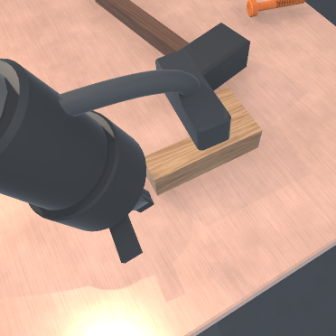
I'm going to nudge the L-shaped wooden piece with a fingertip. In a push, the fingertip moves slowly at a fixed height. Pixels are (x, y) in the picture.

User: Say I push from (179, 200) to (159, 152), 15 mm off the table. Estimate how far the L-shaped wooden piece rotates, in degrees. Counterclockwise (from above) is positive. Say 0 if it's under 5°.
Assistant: -30
